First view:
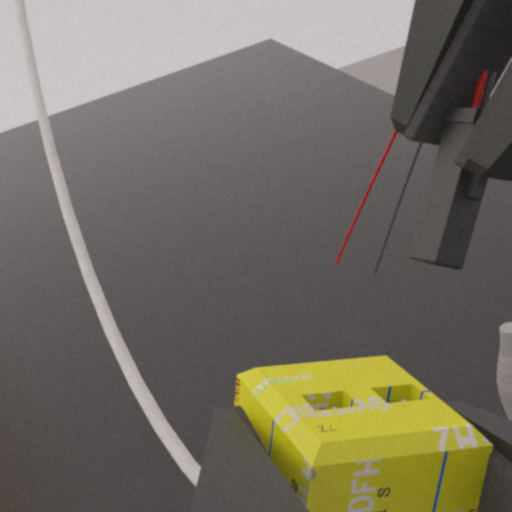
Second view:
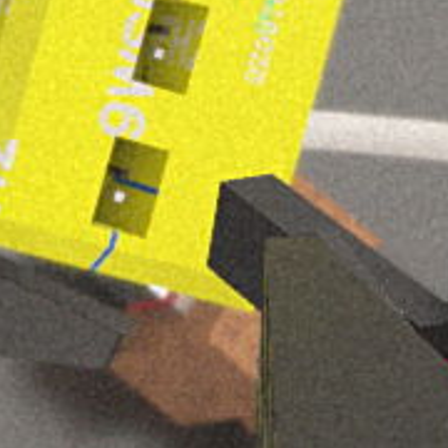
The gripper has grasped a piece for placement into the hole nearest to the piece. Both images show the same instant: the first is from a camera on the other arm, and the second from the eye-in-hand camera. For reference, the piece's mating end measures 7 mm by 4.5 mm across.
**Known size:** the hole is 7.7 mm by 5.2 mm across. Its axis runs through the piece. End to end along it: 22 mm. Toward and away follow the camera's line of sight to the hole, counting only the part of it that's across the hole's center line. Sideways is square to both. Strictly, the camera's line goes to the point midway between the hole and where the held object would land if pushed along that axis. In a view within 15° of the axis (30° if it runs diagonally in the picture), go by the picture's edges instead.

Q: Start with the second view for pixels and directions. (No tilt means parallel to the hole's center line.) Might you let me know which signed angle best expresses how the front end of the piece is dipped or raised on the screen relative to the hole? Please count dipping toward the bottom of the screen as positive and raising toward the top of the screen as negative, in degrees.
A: -15°
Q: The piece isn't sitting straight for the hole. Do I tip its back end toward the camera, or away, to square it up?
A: Toward
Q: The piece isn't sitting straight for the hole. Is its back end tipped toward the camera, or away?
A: Away
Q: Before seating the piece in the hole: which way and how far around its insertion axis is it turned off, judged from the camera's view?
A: counterclockwise 19°
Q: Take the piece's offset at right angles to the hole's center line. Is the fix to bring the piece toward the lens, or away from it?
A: Away from the lens, 3 mm.
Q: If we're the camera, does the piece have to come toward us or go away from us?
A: away from us
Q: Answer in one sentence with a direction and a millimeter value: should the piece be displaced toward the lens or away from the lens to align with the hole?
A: It should be displaced 3 mm away from the lens.
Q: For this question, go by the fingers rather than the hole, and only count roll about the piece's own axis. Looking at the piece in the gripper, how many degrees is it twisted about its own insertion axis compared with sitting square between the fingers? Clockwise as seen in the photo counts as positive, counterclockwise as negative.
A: 5°
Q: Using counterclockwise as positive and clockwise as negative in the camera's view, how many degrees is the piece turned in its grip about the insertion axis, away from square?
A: -5°
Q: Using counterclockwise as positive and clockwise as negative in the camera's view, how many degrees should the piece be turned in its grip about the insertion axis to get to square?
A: +5°
